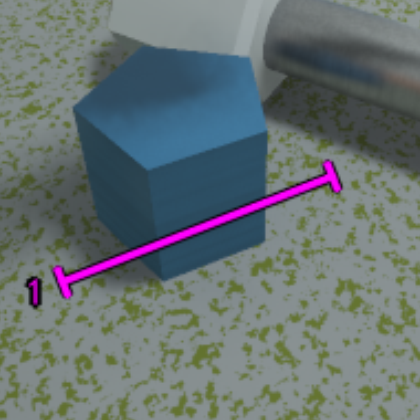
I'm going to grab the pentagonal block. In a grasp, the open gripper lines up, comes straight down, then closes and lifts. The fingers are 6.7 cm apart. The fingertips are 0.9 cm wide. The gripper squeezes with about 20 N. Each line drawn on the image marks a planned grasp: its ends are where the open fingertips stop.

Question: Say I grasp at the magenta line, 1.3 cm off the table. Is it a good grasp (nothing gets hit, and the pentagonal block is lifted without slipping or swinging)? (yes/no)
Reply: yes
